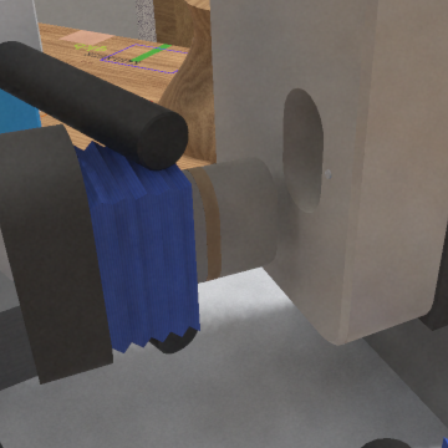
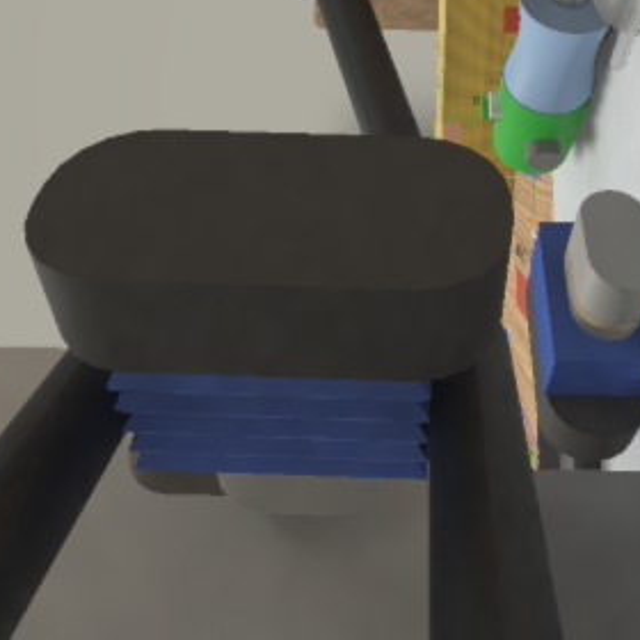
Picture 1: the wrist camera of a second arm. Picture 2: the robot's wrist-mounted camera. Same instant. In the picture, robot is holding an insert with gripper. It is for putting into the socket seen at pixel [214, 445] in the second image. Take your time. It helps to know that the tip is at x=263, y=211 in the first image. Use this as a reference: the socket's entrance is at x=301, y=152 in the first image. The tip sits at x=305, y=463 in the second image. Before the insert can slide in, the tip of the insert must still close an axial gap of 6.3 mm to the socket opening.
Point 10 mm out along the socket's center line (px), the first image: x=262, y=161
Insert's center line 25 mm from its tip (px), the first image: x=164, y=233
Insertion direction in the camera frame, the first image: [0.89, -0.25, 0.39]
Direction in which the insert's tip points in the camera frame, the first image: [0.90, -0.23, 0.36]
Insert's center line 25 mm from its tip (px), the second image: x=294, y=371
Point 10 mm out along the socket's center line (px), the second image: x=206, y=410
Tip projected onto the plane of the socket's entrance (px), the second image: x=307, y=485
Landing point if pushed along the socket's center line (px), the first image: x=285, y=205
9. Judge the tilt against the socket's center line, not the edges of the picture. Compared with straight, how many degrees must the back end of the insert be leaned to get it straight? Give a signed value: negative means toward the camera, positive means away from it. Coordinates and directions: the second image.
+2°
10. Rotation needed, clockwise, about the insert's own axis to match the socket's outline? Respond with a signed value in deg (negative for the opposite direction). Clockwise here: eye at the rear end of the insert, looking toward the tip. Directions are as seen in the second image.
-1
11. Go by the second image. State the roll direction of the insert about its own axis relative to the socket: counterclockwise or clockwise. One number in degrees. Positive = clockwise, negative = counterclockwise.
1
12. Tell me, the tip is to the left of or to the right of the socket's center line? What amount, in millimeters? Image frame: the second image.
14 mm right
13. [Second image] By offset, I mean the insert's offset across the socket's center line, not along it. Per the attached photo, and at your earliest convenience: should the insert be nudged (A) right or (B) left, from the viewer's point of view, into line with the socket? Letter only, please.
B
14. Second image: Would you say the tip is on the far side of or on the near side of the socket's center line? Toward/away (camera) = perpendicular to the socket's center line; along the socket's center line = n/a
Near side
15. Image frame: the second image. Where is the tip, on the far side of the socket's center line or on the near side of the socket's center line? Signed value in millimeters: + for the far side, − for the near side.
-12
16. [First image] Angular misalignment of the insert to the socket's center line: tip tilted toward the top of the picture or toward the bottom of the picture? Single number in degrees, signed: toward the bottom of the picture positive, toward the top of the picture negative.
1
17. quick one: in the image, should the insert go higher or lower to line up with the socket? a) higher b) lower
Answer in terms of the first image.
a
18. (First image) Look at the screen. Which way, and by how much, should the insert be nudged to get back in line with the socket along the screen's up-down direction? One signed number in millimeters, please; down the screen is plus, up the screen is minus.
-11 mm
